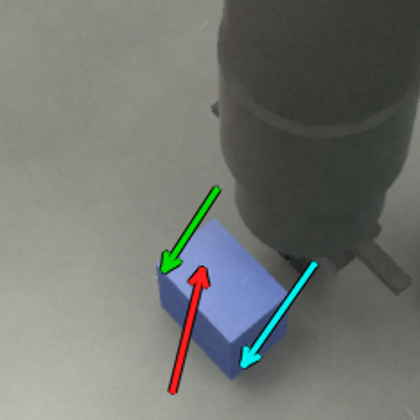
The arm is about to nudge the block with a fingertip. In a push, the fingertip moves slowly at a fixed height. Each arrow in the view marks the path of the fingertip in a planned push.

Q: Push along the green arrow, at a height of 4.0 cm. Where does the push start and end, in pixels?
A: From (216, 189) to (164, 269)

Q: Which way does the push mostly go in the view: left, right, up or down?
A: down

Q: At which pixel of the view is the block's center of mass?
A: (222, 300)

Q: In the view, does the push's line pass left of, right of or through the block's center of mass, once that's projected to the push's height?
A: Left of it

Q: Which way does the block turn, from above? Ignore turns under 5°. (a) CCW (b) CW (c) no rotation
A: a
